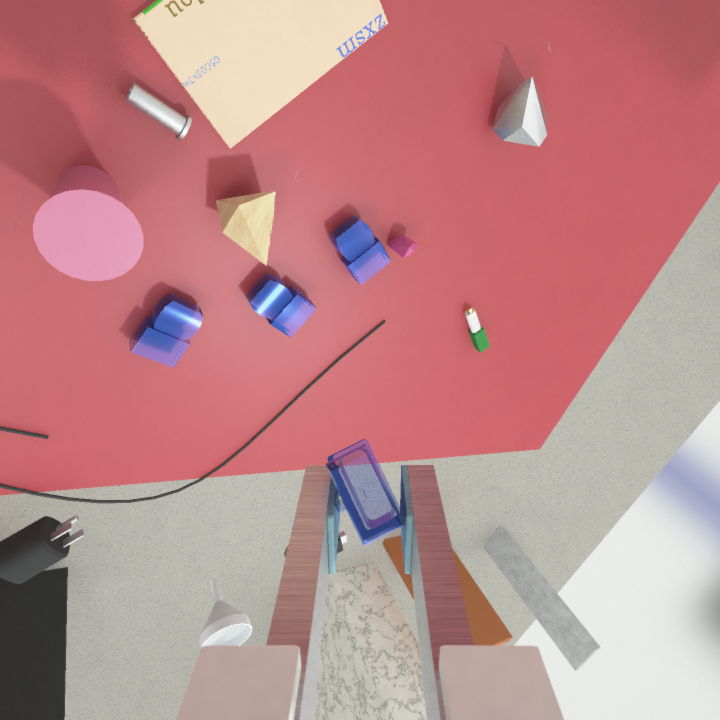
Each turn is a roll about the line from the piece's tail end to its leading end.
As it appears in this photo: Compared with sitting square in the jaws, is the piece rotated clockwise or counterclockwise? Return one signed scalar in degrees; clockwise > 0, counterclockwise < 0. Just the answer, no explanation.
-26
